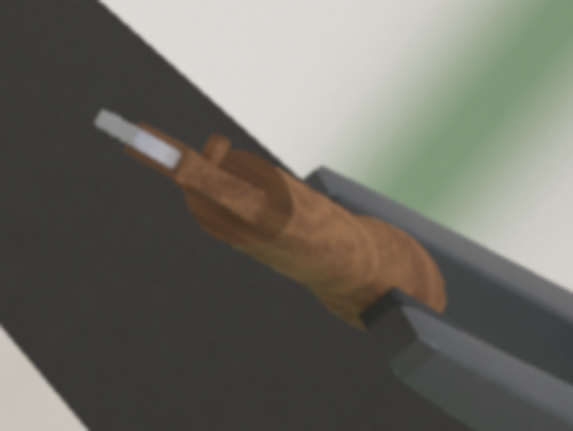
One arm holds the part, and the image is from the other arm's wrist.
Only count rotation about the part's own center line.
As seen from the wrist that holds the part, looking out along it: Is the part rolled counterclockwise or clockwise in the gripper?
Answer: Clockwise

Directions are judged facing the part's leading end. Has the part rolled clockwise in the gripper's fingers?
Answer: No

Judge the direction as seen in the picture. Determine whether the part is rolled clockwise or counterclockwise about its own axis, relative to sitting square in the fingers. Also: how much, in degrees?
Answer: 25° counterclockwise

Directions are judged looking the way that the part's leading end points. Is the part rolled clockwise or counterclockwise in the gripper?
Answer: Clockwise
